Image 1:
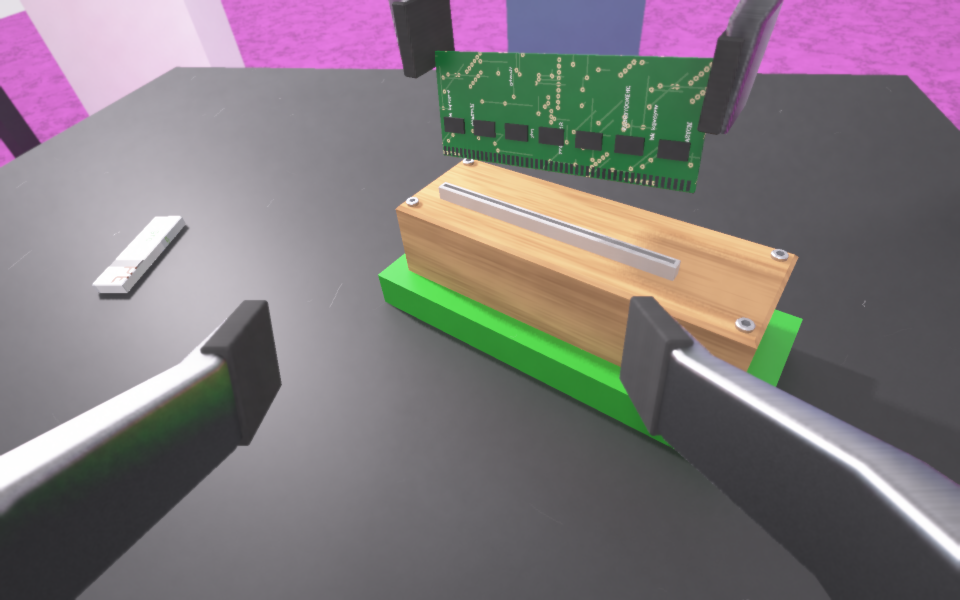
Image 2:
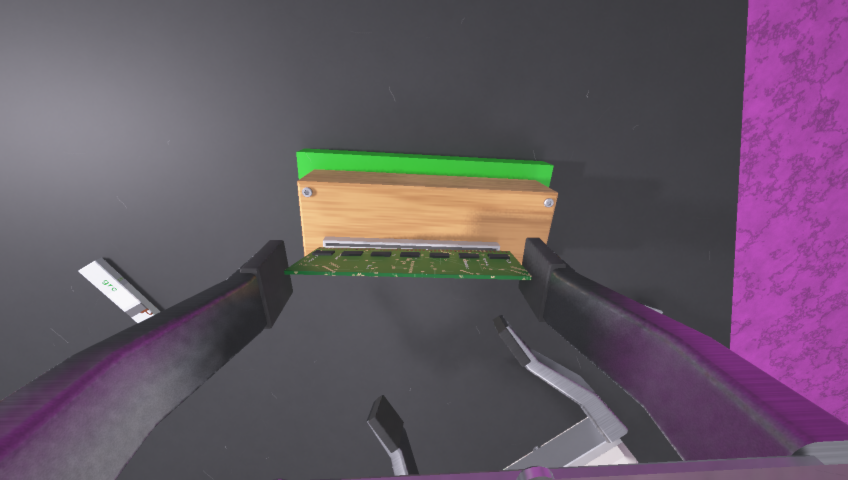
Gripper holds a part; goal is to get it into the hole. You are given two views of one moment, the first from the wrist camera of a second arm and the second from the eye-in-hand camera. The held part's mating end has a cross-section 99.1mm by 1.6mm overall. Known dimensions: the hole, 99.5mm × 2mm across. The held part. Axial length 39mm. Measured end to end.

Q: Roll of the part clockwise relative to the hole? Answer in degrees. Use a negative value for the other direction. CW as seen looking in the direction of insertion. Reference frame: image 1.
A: -3

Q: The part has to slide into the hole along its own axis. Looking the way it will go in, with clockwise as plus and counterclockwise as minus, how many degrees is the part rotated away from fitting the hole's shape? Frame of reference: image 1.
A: -3°

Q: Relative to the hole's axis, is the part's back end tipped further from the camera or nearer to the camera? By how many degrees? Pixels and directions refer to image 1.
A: 11° further

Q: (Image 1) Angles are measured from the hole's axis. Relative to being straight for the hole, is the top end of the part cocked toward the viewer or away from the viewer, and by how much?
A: Away from the viewer, 11°

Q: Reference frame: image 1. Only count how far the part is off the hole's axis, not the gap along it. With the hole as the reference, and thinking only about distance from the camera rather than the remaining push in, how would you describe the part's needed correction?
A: Closer to the camera

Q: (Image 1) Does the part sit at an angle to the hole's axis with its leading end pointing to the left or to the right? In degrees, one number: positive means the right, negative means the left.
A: 0
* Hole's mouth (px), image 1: (545, 218)
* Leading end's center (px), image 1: (553, 171)
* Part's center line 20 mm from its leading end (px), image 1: (554, 114)
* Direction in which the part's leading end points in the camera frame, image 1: [0.05, 0.85, 0.53]
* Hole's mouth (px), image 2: (413, 247)
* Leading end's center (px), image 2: (413, 250)
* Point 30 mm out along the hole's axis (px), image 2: (414, 272)
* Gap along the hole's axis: 17 mm
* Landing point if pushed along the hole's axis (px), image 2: (412, 237)
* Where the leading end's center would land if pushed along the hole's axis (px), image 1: (551, 210)
